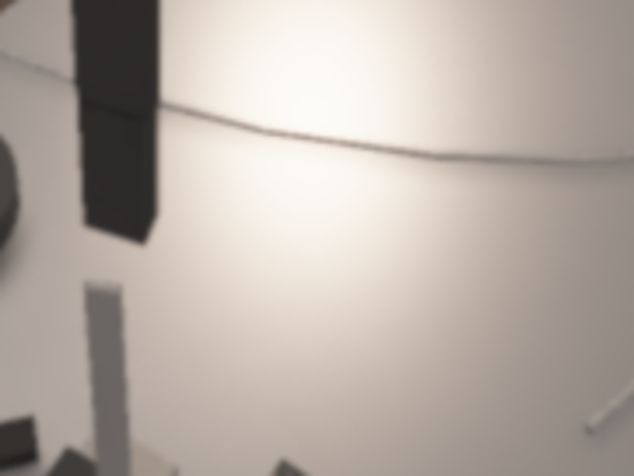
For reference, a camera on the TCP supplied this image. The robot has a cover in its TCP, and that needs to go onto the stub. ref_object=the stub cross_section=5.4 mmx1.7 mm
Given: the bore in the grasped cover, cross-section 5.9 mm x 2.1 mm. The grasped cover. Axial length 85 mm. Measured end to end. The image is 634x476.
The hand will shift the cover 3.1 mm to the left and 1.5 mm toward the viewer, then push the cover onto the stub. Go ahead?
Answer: No. Twist the cover 11° anticlockwise, as seen from its back end. Then make that move, and guide it straight on.
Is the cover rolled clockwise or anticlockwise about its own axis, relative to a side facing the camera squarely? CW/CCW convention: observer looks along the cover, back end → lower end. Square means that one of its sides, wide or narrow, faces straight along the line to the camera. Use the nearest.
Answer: clockwise
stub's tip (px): (102, 284)
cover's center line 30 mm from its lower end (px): (117, 66)
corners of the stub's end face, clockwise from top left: (86, 278), (120, 283), (119, 291), (84, 286)
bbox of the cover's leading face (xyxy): [81, 195, 159, 248]
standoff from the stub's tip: 11.1 mm
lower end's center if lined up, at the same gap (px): (99, 232)
